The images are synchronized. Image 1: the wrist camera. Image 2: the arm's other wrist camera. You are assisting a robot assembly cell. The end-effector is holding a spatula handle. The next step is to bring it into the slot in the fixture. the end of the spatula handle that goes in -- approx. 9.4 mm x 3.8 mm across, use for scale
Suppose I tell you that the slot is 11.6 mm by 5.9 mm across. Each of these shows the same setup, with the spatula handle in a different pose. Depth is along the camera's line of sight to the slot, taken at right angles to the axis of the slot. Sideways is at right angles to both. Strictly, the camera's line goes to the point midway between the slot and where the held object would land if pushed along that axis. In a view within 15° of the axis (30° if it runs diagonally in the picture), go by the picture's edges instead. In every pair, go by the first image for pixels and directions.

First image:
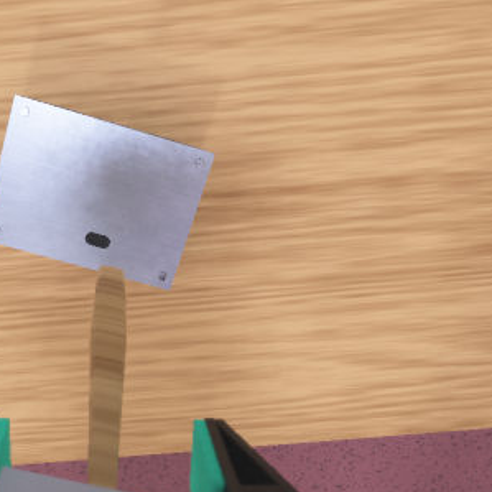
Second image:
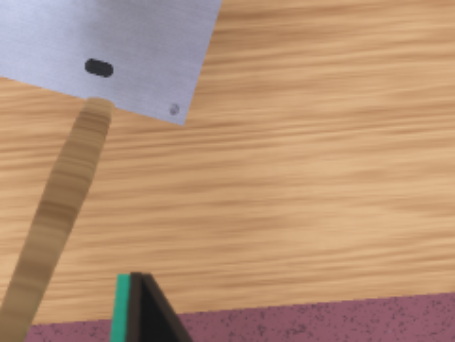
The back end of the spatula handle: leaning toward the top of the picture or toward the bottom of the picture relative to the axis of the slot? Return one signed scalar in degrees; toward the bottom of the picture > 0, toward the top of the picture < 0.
0

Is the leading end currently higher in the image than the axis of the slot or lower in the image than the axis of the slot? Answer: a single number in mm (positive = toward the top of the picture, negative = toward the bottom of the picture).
2.2

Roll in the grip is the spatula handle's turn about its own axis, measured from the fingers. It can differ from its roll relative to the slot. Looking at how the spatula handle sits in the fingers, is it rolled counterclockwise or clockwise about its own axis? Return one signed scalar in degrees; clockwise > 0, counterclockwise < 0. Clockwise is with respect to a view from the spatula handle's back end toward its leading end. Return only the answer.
13

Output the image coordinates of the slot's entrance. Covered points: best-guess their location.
(97, 240)

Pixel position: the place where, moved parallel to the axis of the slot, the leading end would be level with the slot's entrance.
(110, 235)

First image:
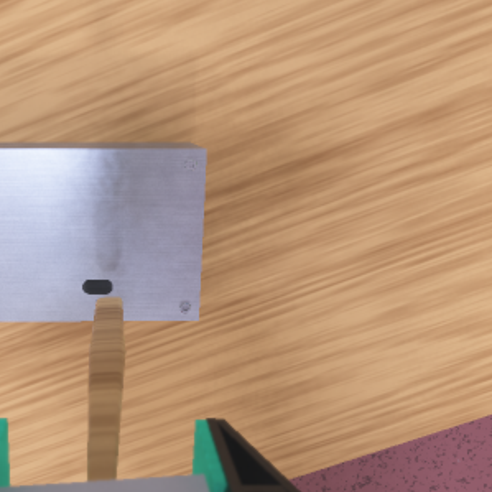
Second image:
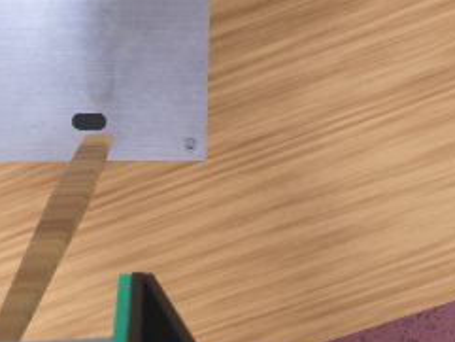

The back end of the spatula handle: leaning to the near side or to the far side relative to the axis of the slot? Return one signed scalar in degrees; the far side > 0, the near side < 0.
-6

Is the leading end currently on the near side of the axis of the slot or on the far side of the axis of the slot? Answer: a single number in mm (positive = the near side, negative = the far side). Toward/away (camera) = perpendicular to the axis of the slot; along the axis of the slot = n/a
-1.7

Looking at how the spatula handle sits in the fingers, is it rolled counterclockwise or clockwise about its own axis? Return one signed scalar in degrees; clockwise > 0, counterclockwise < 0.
-5

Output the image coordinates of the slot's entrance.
(97, 286)

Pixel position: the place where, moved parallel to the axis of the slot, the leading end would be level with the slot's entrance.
(109, 291)

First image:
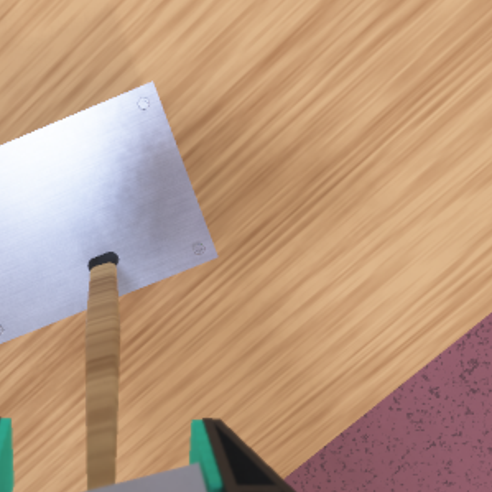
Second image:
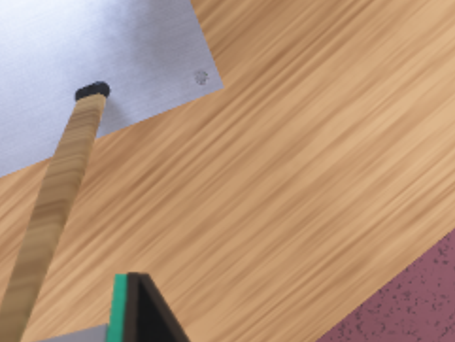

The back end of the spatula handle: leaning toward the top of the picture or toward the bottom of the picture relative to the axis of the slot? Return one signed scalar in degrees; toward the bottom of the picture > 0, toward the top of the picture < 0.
4

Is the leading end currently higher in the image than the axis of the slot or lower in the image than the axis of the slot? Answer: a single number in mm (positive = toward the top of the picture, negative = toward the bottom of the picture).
-1.5

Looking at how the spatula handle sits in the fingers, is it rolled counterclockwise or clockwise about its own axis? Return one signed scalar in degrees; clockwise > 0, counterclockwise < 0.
-17

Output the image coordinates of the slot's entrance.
(103, 262)

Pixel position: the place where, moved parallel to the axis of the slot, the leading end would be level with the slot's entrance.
(103, 266)

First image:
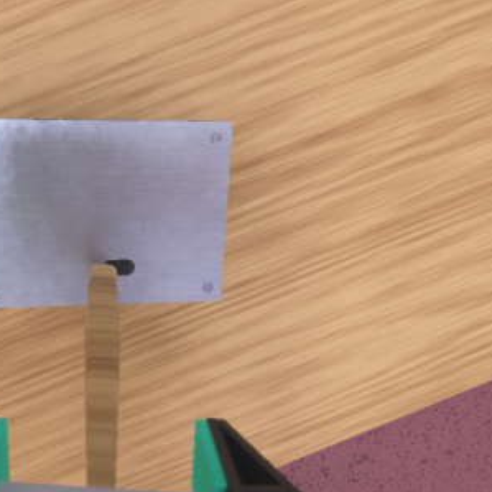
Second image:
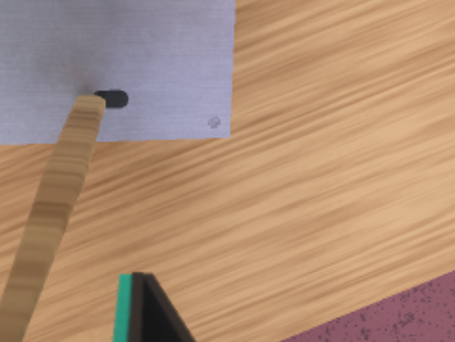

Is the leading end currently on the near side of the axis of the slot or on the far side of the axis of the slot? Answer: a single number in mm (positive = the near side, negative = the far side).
3.1

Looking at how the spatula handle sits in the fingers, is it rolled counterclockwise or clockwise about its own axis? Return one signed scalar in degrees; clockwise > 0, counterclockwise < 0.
4

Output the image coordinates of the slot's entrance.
(118, 267)

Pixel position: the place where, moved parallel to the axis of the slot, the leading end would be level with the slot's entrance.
(103, 266)

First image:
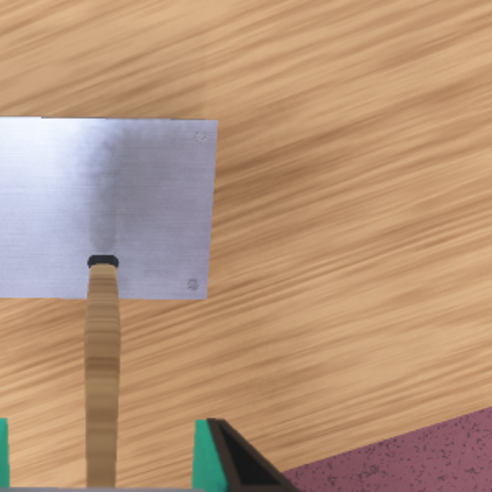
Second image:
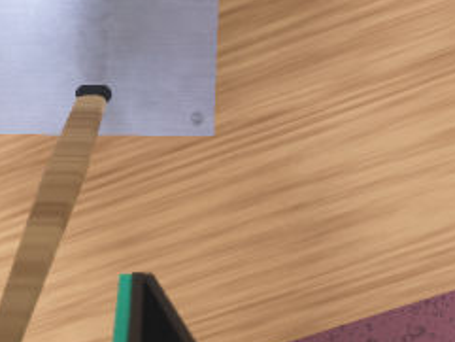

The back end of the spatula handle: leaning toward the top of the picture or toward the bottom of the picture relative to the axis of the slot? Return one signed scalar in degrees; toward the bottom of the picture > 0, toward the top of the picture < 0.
0

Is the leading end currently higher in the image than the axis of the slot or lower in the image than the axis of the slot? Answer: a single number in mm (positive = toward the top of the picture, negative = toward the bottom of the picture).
0.0

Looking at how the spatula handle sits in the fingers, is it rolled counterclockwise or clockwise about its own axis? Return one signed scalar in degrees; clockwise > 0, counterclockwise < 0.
0

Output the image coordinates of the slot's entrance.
(103, 262)

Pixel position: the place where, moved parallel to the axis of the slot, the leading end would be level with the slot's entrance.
(103, 262)
